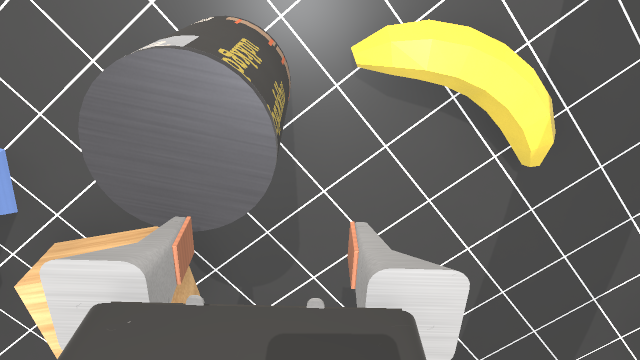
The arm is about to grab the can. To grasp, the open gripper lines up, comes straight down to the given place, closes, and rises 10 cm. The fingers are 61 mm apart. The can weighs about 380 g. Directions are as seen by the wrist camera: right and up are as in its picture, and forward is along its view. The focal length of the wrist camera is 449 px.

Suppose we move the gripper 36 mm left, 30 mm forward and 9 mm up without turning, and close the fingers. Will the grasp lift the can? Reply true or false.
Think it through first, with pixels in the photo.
Open fingertips: [133, 206] and [266, 210]
Their height above the table: 88 mm
Way in: clear.
The fingers overlap it by 22 mm from their tips.
They meet a corner or a slope.
That's too steep for friction to hold.
Answer: false
